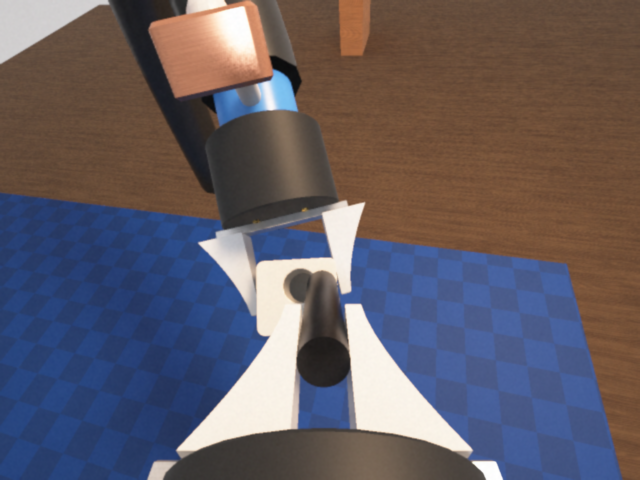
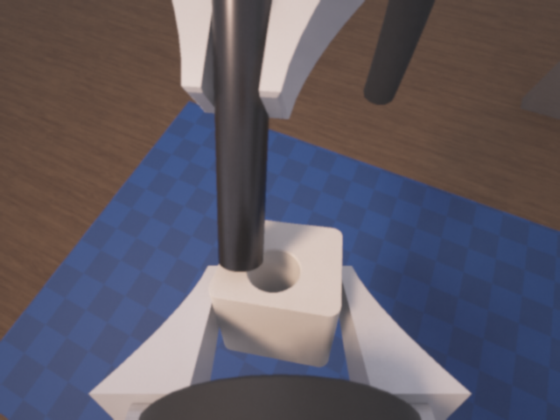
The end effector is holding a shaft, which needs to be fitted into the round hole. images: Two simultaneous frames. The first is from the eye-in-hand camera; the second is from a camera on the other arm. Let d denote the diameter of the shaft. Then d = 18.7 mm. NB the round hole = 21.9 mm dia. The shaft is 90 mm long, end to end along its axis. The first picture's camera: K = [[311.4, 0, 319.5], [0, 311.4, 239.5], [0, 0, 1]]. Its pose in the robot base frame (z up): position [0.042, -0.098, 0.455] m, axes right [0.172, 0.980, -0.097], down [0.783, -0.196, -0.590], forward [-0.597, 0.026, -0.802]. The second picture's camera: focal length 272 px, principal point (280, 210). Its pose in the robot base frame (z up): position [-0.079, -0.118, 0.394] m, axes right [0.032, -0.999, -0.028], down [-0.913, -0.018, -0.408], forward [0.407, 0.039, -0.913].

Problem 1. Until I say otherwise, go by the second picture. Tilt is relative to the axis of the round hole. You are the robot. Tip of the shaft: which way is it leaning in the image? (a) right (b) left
b
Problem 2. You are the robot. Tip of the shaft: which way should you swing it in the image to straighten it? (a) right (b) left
a
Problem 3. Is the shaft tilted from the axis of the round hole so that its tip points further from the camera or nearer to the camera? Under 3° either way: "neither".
nearer
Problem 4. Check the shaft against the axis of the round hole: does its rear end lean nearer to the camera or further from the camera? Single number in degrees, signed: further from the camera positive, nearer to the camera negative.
+18
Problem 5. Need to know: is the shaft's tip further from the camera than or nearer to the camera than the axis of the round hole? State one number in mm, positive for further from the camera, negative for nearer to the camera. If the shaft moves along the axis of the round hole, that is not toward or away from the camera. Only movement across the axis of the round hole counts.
+4.5
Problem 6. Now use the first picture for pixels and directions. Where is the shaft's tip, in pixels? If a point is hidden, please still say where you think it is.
(322, 284)
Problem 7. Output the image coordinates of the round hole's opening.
(300, 286)
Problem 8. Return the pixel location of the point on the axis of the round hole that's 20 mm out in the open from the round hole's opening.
(297, 284)
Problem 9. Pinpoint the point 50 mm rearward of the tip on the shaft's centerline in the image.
(322, 315)
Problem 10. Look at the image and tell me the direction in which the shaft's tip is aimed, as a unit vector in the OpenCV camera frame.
[0.00, -0.15, 0.99]
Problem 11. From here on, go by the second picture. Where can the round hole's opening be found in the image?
(274, 269)
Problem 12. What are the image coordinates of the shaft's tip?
(241, 259)
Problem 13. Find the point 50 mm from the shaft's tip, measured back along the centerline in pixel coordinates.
(242, 136)
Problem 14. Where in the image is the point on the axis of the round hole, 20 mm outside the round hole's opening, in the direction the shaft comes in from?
(272, 234)
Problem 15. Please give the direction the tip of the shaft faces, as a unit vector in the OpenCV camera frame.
[-0.06, 0.93, 0.36]
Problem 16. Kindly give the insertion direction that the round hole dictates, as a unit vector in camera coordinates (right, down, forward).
[0.01, 0.77, 0.63]
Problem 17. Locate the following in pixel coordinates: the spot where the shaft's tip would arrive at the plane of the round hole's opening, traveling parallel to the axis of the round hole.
(241, 264)
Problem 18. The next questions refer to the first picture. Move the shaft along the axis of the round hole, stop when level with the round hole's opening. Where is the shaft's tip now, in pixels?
(322, 284)
